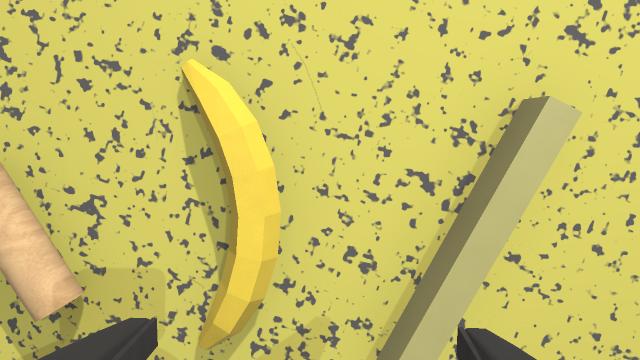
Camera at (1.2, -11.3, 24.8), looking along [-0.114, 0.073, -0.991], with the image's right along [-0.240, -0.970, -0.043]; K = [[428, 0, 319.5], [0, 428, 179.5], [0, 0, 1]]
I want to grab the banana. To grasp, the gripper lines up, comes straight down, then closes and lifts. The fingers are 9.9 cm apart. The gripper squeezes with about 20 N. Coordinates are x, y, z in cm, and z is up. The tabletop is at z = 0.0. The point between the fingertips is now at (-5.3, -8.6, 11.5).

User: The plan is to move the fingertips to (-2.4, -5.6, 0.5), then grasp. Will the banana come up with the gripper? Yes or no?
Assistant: Yes

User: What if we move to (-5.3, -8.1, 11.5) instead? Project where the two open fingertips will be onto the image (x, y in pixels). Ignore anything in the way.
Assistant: (143, 334) and (441, 344)

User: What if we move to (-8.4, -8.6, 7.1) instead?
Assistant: (218, 348) and (443, 355)

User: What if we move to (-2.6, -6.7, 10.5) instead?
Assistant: (97, 256) and (377, 263)

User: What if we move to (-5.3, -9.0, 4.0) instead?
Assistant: (225, 259) and (422, 264)

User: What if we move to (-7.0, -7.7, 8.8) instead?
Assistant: (176, 340) and (423, 349)

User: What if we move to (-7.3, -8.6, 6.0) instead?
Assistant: (218, 314) and (432, 321)
